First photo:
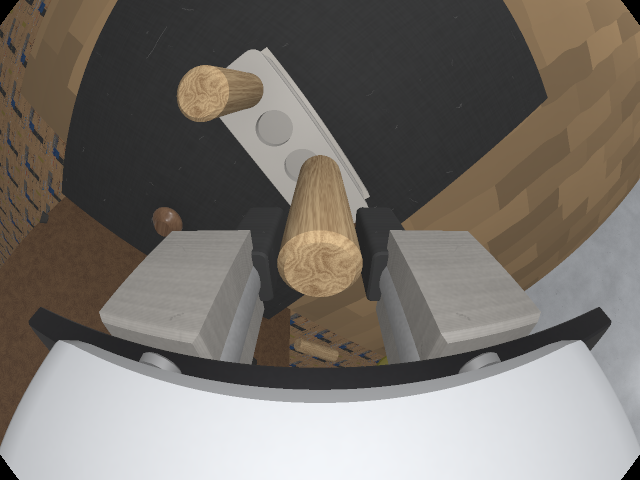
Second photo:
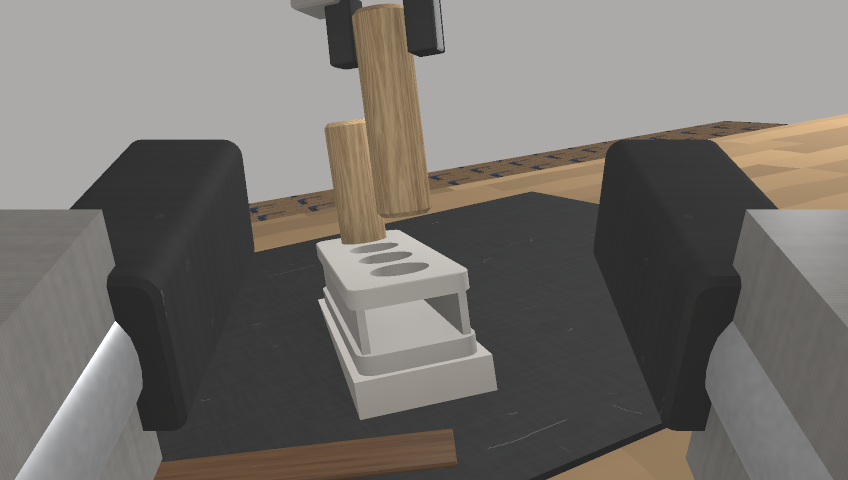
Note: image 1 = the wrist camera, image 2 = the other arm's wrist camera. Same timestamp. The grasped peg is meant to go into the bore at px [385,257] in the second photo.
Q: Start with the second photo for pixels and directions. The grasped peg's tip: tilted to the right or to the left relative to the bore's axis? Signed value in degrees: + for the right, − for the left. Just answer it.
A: -0.7
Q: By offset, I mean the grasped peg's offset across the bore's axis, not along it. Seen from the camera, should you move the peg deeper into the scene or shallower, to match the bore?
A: Deeper
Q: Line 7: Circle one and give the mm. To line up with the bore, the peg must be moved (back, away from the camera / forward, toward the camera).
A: Back, away from the camera, 3.5 mm
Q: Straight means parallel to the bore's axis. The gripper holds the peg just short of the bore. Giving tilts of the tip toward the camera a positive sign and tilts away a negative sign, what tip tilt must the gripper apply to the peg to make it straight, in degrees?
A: -1.9°
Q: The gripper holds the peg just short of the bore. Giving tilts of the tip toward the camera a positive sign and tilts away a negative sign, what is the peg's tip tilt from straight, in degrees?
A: +1.9°
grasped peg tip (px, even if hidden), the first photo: (320, 173)
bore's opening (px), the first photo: (302, 166)
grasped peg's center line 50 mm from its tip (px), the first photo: (320, 215)
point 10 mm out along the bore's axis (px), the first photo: (301, 171)
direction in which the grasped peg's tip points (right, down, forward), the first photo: [0.00, -0.55, 0.84]
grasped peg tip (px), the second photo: (405, 214)
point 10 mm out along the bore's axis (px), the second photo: (382, 233)
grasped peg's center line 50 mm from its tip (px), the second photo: (389, 89)
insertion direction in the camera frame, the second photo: [0.13, 0.98, 0.16]
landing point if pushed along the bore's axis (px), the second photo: (410, 255)
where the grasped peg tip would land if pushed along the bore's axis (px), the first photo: (320, 164)
